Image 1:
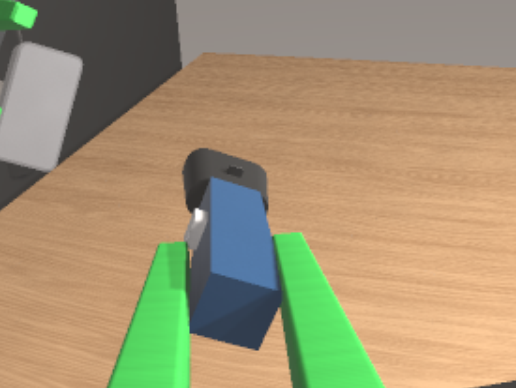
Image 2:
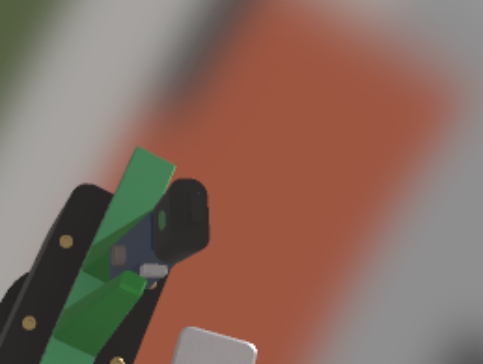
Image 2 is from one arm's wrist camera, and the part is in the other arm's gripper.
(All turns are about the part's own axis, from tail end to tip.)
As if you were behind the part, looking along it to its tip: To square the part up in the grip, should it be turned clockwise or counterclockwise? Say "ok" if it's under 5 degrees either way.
counterclockwise
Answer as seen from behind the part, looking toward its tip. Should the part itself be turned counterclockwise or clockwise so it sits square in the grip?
counterclockwise
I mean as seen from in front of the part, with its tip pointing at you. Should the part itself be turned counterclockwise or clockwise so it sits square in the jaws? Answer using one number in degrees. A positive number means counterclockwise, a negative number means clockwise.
-24
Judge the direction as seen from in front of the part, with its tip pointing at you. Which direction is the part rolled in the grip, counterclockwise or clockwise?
counterclockwise
